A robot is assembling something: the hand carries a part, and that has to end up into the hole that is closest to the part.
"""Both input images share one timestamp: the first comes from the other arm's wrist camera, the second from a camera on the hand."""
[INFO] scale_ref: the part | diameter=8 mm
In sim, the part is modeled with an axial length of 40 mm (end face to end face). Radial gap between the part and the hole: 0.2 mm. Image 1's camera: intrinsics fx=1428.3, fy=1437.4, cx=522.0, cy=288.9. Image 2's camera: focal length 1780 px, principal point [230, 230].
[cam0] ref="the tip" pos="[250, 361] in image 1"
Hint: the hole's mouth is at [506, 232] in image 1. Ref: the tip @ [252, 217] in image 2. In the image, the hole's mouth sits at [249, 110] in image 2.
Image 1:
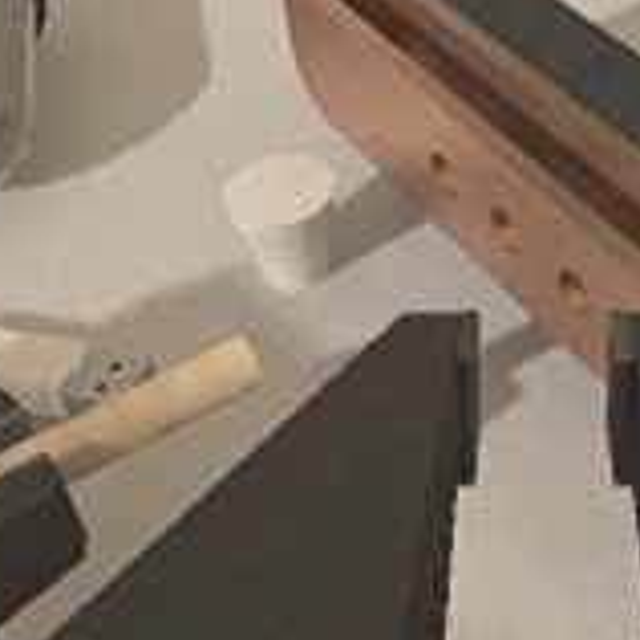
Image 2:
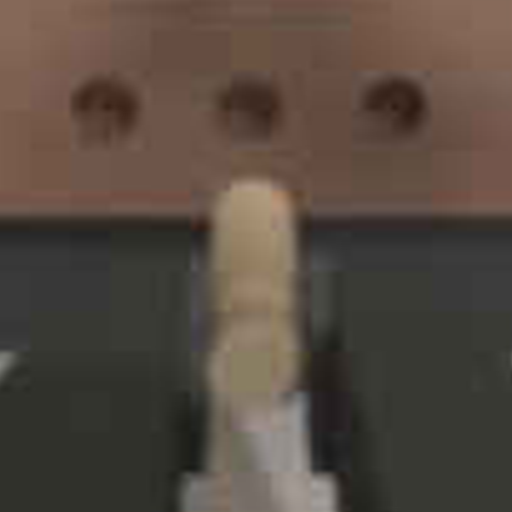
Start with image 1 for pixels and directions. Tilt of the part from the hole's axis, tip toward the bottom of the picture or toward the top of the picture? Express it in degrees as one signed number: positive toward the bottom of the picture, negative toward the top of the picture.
0

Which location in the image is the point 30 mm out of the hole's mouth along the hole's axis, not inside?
[338, 316]

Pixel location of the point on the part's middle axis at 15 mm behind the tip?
[154, 409]

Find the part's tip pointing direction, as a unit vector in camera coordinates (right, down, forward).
[0.82, -0.43, 0.38]

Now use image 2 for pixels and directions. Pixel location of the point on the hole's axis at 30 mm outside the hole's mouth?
[252, 176]

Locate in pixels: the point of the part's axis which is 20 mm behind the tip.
[255, 283]

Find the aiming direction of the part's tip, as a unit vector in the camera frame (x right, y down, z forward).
[0.00, -0.31, 0.95]

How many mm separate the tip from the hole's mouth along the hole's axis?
45 mm

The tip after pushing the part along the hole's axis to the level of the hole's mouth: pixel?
[248, 110]

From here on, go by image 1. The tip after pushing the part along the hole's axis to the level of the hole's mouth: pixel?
[505, 232]
